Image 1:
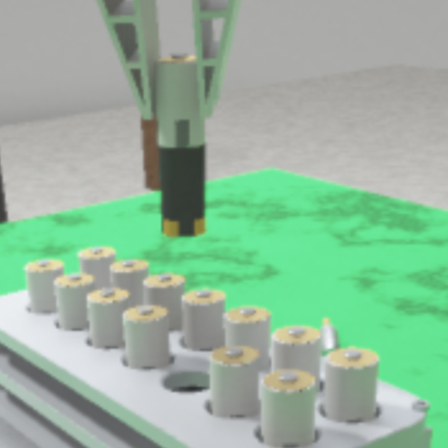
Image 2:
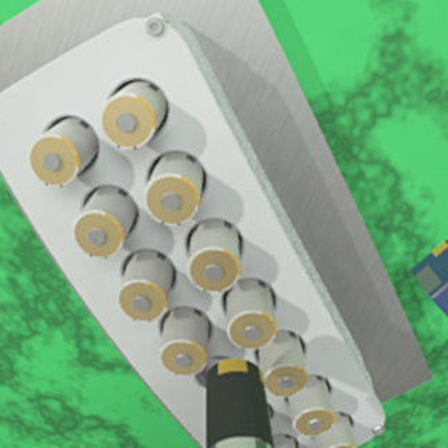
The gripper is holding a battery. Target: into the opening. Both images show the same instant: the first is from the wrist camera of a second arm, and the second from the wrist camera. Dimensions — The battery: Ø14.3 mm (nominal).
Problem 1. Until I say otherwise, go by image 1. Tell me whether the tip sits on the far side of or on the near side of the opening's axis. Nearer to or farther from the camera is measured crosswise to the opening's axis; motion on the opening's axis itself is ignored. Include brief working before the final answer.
Image 1: tip at [184, 232], opening at [189, 380]
Image 2: tip at [234, 378], opening at [219, 375]
Let g be the gap along the axis, d the offset away from image 1's camera, and s the offset to the right in image 1
s ≈ 0.3 mm
In image 1 it looks 46.5 mm out along the axis: 0.91 g + 0.41 d = 46.5
In image 2 it looks 0.7 mm out along the axis: 0.66 g - 0.75 d + 0.08 s = 0.7
Solving: g = 36.9 mm, d = 31.6 mm
=> far side
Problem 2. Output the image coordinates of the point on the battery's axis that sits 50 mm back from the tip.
[179, 58]
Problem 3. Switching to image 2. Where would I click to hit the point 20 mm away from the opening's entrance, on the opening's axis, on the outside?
[220, 416]
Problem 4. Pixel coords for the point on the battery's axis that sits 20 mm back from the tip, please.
[239, 435]
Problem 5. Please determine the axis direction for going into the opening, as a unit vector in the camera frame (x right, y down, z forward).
[-0.08, -0.19, 0.98]
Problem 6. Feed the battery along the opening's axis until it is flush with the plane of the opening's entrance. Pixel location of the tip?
[231, 301]
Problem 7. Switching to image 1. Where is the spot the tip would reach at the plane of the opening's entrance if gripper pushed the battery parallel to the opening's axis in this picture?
[188, 342]
